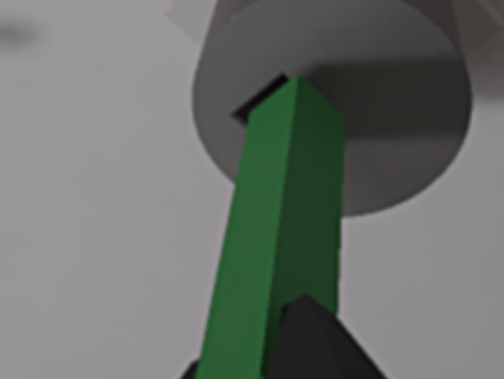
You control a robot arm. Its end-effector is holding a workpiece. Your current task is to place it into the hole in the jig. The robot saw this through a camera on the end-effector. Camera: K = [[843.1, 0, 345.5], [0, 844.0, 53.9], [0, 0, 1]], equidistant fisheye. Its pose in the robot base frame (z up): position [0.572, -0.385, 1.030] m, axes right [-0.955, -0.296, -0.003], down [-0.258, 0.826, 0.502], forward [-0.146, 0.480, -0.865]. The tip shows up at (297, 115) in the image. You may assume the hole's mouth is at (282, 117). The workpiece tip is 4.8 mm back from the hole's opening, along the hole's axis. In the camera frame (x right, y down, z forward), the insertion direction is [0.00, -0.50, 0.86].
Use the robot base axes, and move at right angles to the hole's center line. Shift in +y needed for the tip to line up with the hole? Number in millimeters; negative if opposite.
5.0
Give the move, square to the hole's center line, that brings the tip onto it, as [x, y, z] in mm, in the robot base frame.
[2.8, 5.0, 0.0]
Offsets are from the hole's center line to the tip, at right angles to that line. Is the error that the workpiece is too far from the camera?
No
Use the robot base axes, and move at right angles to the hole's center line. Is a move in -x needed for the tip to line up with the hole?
no
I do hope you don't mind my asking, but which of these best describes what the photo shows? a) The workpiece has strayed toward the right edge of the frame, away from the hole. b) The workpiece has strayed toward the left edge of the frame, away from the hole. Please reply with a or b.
a
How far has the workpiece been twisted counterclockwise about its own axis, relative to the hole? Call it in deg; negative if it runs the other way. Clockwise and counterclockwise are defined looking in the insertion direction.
0
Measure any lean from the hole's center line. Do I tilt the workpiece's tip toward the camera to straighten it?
Yes.
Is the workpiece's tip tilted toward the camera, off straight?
No.
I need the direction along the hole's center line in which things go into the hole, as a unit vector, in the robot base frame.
[0.00, 0.00, -1.00]
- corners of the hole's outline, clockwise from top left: (233, 115), (283, 74), (332, 119), (282, 156)
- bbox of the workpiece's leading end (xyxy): [250, 73, 345, 154]
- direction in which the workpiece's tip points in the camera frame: [0.02, -0.47, 0.88]
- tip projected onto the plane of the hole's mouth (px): (298, 104)
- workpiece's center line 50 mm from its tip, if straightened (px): (285, 252)
